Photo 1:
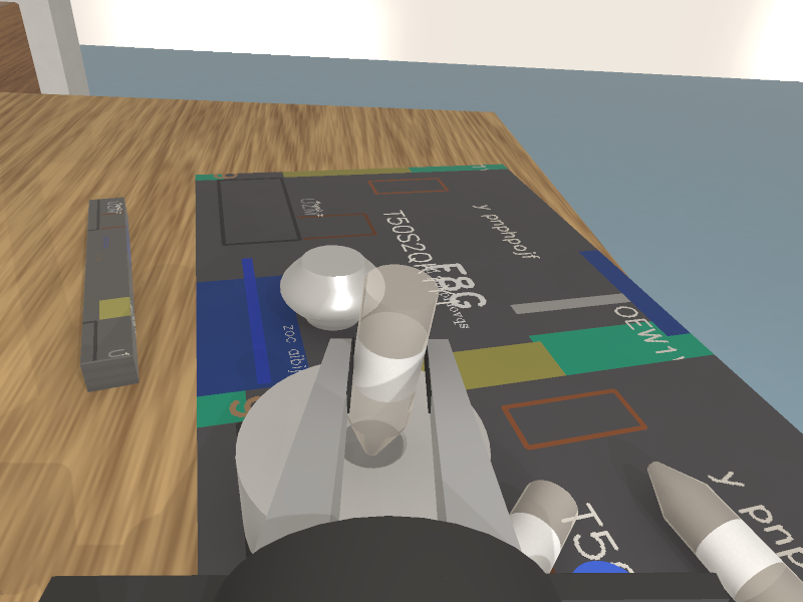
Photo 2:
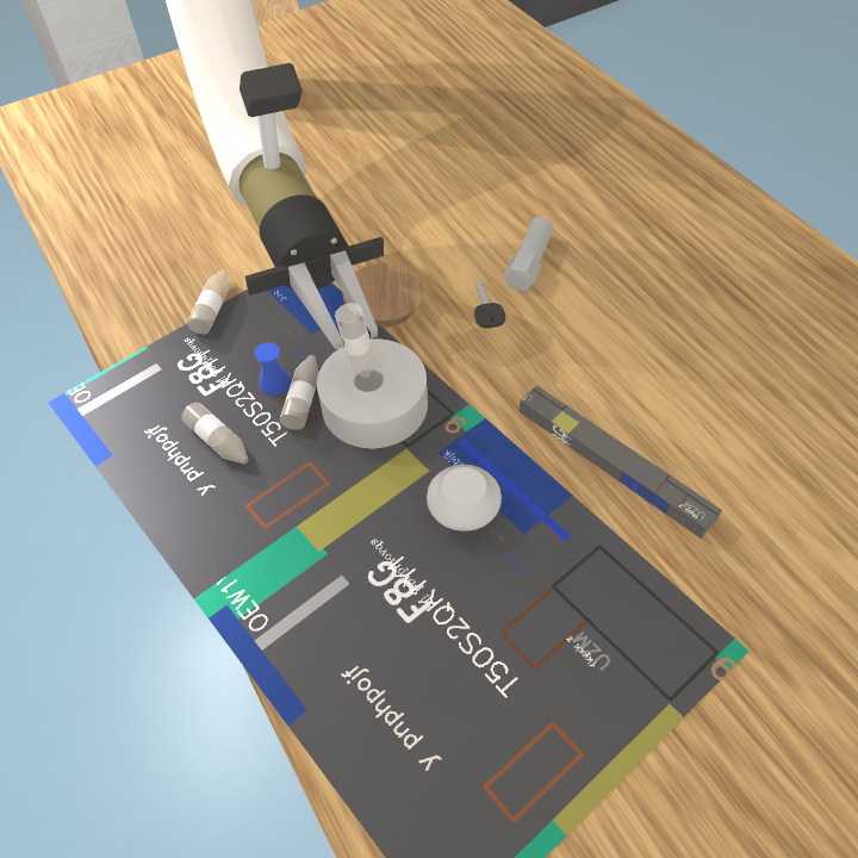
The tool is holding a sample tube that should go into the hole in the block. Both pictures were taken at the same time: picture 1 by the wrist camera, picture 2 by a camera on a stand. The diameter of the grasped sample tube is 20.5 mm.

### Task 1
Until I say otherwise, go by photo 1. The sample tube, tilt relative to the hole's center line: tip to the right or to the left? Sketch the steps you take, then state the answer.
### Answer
Tip at (371, 449)
50 mm back along its center line: (391, 341)
If it were straight, that would be at (378, 331)
The difference has a component of 13.2 px to the right
At about 3.4 px/mm, that's 13.2 / 3.4 = 3.9 mm
Its top leans asin(3.9 / 50) = 4° that way, so its tip points to the left
Final answer: left
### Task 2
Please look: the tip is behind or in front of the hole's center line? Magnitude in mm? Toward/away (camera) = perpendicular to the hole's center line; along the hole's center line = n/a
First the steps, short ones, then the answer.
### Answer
Photo 1: tip at (371, 449), hole at (371, 440)
Photo 2: tip at (366, 375), hole at (368, 379)
Let g be the gap along the axis, d the offset away from photo 1's camera, and s the offset to the right in photo 1
s ≈ 0.1 mm
In photo 1 it looks -2.9 mm out along the axis: 0.69 g + 0.72 d = -2.9
In photo 2 it looks 3.5 mm out along the axis: 0.64 g - 0.74 d - 0.21 s = 3.5
Solving: g = 0.4 mm, d = -4.4 mm
Final answer: in front, 4.4 mm
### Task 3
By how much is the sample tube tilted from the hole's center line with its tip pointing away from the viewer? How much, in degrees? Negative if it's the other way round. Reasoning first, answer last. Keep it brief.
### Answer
Tip at (371, 449)
50 mm back along its center line: (391, 341)
If it were straight, that would be at (378, 331)
The difference has a component of 7.6 px toward the viewer
At about 2.03 px/mm, that's 7.6 / 2.03 = 3.7 mm
Its top leans asin(3.7 / 50) = 4° that way, so its tip points away from the viewer
Final answer: 4
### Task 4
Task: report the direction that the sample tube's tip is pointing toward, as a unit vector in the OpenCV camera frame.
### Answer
[-0.15, 0.78, 0.61]
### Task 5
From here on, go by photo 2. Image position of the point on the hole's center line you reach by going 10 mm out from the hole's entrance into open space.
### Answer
(367, 371)
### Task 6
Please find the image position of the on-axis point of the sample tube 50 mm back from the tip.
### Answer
(354, 332)
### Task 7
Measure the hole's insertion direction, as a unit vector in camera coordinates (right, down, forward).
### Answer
[0.03, 0.59, 0.81]
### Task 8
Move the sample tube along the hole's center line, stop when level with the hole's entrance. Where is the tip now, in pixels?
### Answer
(366, 376)
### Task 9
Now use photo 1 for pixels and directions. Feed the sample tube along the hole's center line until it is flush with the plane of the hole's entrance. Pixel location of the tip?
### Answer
(371, 450)
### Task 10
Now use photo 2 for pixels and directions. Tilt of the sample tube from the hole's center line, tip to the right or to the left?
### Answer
right
